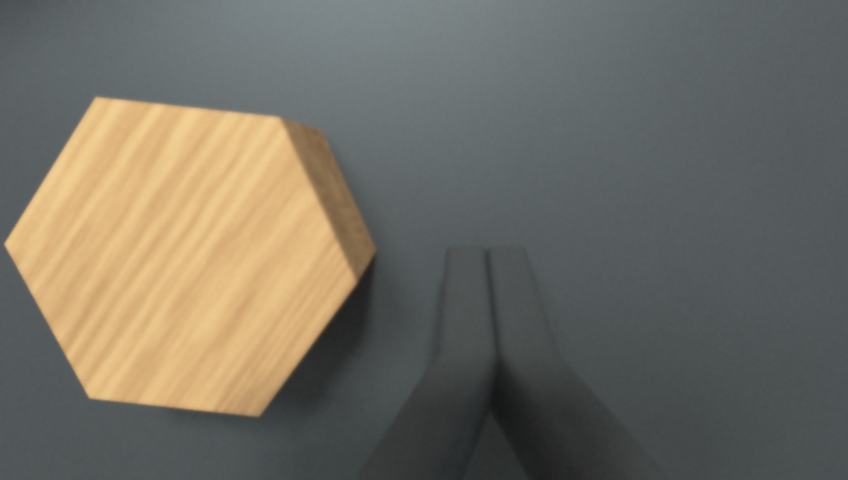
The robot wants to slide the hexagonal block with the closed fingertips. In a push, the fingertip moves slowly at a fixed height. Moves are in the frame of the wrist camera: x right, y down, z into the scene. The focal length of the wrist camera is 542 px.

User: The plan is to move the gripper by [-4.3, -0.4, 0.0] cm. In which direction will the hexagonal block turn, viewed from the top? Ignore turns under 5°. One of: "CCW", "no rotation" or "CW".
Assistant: no rotation

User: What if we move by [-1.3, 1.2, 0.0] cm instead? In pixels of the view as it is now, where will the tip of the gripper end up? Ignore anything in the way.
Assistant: [416, 342]

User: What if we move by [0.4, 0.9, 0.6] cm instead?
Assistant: [501, 322]

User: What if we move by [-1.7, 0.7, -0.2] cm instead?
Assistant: [393, 319]
